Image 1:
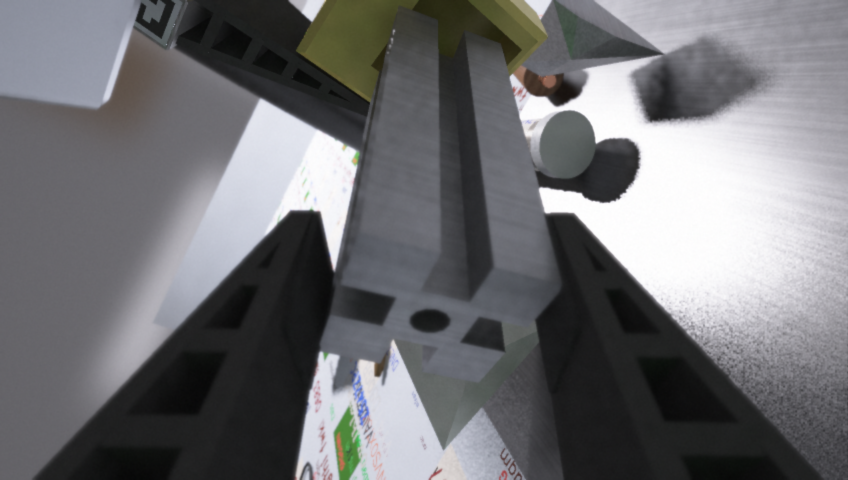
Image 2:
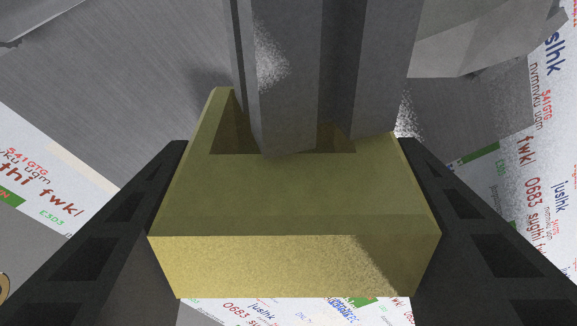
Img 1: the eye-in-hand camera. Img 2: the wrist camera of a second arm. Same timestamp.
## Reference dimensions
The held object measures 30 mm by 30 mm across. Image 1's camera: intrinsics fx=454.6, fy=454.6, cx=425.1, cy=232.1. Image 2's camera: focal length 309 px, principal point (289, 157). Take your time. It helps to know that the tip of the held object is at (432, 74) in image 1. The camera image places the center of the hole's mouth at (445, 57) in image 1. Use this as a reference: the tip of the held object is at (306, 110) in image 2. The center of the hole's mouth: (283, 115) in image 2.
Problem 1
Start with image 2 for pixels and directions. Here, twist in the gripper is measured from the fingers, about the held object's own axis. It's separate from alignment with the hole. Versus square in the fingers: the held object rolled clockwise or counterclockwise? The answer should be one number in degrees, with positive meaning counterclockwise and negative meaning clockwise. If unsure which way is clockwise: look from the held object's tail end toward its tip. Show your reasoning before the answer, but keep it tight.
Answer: Across its tip, its midline runs from (247, 122) to (360, 100)
Square in the fingers, that would run from (256, 132) to (348, 93)
So it's rolled about 20° clockwise
=> -20
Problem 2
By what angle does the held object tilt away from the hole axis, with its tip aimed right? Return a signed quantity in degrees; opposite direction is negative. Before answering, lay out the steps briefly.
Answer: Tip at (306, 110)
20 mm back along its center line: (308, 26)
If it were straight, that would be at (308, 26)
The difference has a component of 0.0 px right
At about 4.84 px/mm, that's 0.0 / 4.84 = 0.0 mm
Its tail end leans asin(0.0 / 20) = 0° that way
=> 0
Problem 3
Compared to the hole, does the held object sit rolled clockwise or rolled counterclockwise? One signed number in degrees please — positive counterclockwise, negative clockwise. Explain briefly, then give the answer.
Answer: Across its tip, its midline runs from (247, 122) to (360, 100)
Matched to the hole, that would run from (246, 111) to (367, 110)
So it's rolled about 19° counterclockwise
=> 19
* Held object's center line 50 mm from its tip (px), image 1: (431, 176)
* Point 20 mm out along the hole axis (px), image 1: (446, 89)
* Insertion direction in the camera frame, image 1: [0.02, -0.69, 0.72]
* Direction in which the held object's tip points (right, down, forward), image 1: [0.02, -0.69, 0.72]
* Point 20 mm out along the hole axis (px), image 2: (280, 33)
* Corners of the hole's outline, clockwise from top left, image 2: (230, 89), (338, 87), (356, 152), (208, 154)
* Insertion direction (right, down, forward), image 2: [0.02, 0.78, 0.62]
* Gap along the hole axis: 1.4 mm
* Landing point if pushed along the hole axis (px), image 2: (306, 115)
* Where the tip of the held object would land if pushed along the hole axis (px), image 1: (432, 72)
